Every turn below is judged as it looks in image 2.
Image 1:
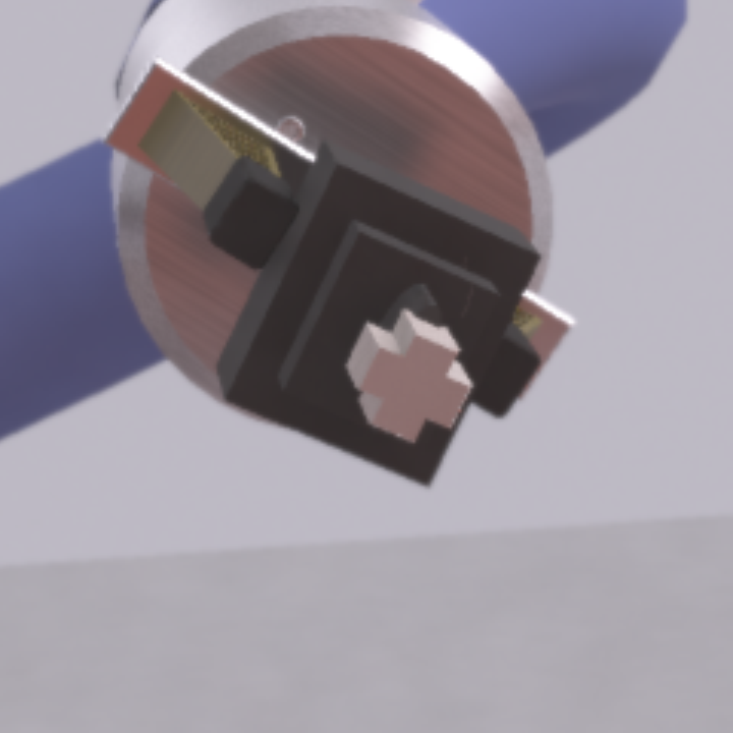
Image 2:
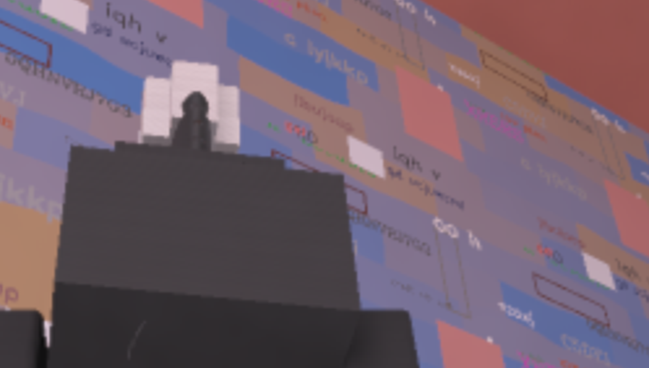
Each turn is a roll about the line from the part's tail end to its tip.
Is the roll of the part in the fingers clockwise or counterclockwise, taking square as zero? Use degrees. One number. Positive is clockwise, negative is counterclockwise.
8
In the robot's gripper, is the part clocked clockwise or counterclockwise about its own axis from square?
clockwise
